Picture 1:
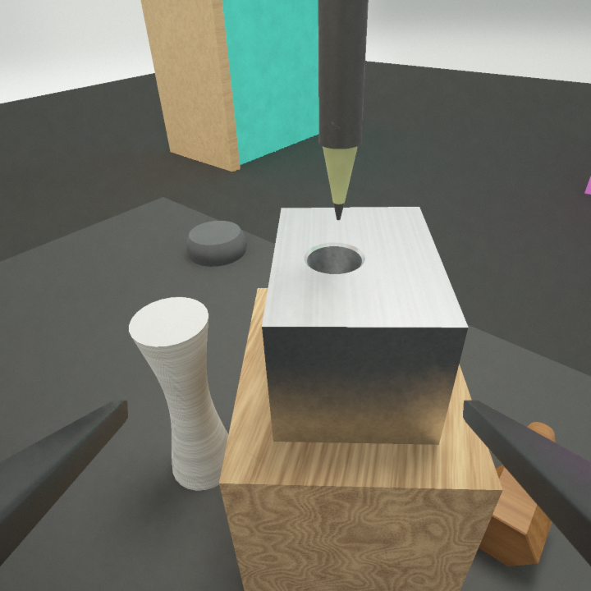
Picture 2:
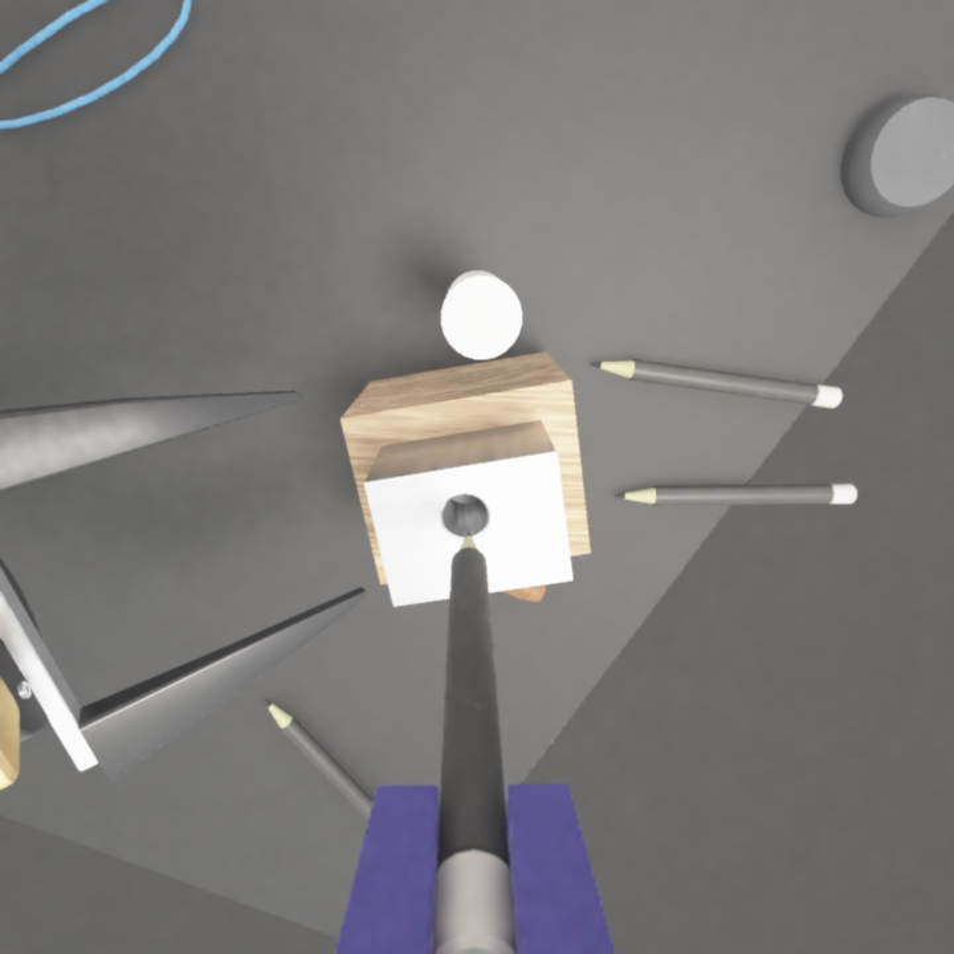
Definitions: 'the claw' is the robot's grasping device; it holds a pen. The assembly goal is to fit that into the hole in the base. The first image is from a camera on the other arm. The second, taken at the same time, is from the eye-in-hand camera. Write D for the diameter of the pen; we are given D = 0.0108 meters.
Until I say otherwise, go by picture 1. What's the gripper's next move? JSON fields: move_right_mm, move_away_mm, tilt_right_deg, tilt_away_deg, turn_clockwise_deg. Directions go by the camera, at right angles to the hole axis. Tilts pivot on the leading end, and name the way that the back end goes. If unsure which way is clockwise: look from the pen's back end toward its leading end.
{"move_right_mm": -0.9, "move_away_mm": -1.0, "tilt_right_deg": 0, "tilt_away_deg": 0, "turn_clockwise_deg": 0}
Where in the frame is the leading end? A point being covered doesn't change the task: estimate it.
[338, 219]
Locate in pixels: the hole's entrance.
[334, 257]
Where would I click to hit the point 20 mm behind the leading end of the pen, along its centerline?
[340, 148]
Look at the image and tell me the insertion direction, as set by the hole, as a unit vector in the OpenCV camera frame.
[0.03, 0.81, 0.59]
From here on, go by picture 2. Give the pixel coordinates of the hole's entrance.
[465, 517]
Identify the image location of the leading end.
[468, 533]
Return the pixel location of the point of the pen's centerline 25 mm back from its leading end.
[469, 569]
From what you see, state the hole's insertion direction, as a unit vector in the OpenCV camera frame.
[0.00, -0.34, 0.94]
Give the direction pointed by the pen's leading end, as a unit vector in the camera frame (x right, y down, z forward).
[0.00, -0.34, 0.94]
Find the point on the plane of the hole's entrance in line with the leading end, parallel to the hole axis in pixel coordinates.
[468, 519]
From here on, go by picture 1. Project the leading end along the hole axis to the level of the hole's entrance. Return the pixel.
[337, 255]
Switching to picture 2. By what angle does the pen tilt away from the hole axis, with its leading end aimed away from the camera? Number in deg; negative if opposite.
0
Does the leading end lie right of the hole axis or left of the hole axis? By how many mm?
1.1 mm right
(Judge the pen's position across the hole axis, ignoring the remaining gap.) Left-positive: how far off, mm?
-1.1 mm
